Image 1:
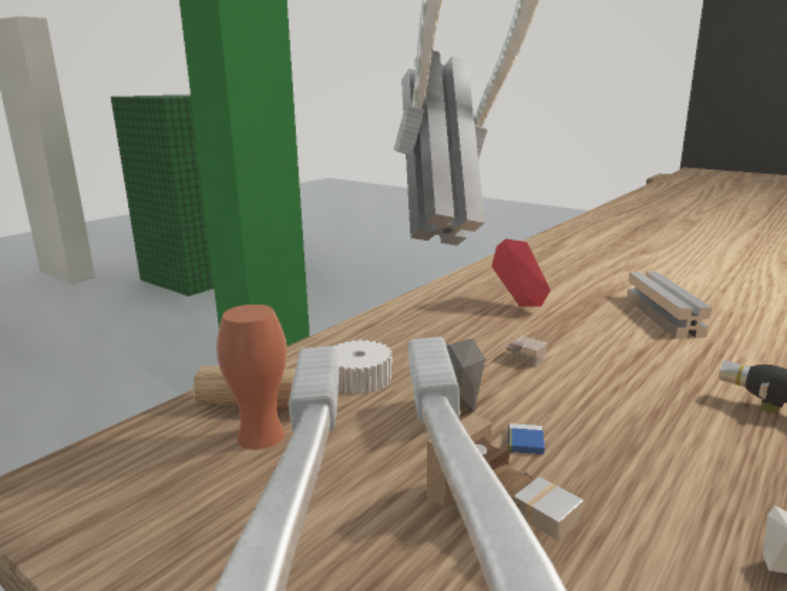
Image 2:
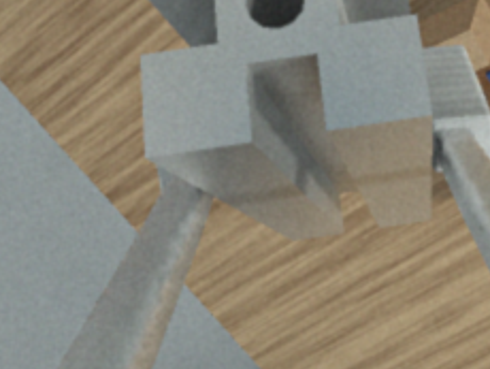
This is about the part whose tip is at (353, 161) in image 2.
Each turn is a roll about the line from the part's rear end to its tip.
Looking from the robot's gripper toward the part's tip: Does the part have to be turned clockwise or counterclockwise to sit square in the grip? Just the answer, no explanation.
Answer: clockwise
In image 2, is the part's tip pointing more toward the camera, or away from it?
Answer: away
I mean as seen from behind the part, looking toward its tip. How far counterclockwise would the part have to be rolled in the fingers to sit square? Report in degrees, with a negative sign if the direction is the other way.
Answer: -2
